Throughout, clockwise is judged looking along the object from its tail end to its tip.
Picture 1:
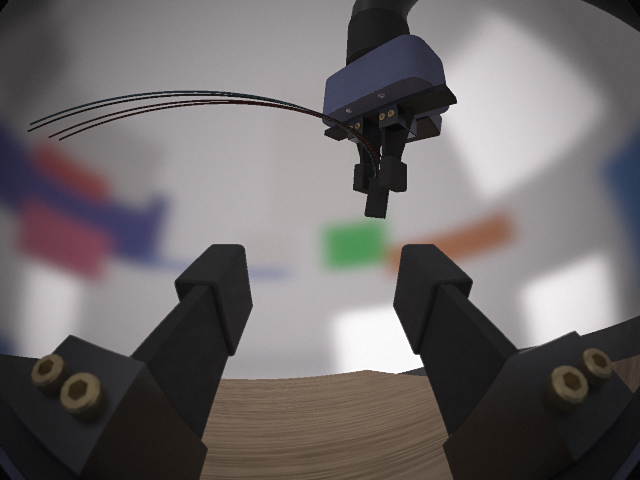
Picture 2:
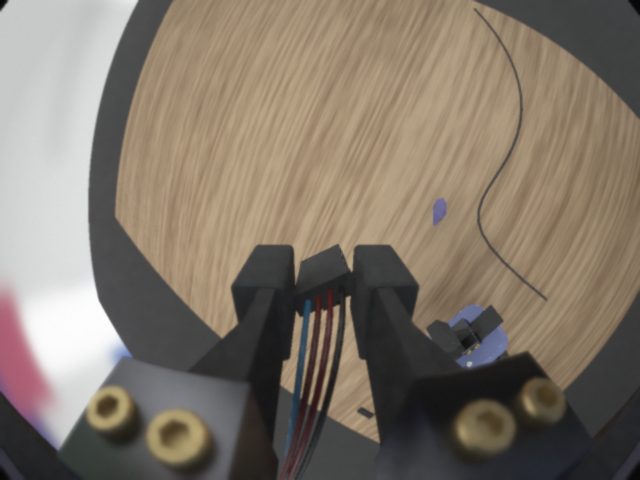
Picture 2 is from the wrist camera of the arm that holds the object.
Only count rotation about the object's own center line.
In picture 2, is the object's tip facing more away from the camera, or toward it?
away
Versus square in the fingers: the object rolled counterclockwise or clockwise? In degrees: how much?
26 degrees counterclockwise
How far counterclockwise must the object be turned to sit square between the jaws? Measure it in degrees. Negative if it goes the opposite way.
-26
